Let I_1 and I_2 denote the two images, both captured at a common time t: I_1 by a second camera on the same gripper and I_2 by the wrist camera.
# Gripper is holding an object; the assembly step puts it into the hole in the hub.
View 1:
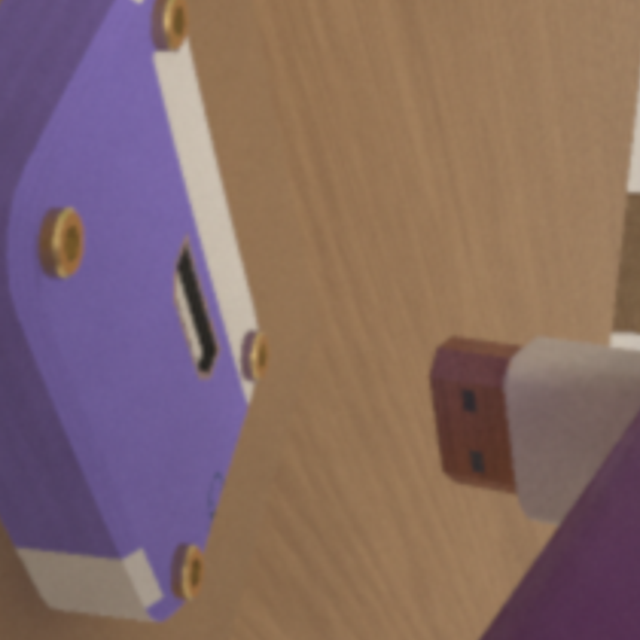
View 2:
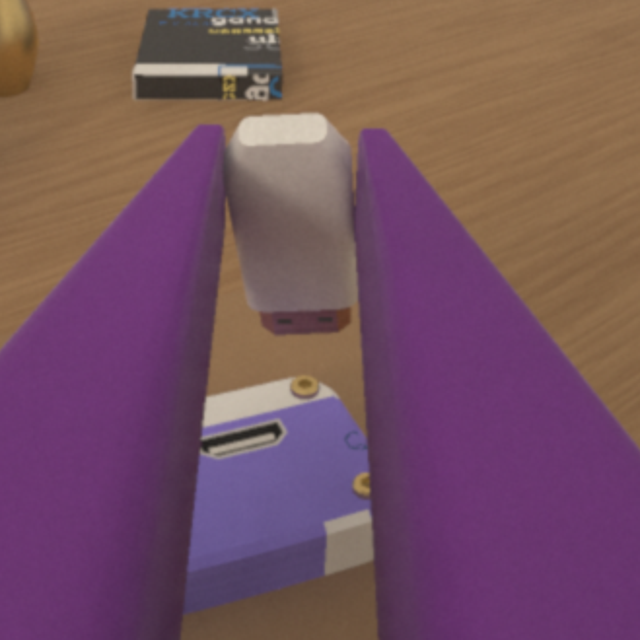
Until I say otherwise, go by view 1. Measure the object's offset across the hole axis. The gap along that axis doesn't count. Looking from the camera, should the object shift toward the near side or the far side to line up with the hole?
Near side

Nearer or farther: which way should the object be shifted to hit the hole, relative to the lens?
Nearer

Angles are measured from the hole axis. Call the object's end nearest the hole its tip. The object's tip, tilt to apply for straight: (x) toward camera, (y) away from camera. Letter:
x

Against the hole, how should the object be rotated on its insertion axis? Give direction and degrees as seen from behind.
Anticlockwise 23°

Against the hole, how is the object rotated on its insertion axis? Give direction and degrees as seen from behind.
Clockwise 23°

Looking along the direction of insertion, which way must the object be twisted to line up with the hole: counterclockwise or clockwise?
counterclockwise

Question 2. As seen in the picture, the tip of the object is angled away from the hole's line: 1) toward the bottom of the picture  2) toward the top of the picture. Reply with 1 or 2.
2

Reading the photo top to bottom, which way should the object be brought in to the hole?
Toward the top

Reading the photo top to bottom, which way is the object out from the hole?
Toward the bottom
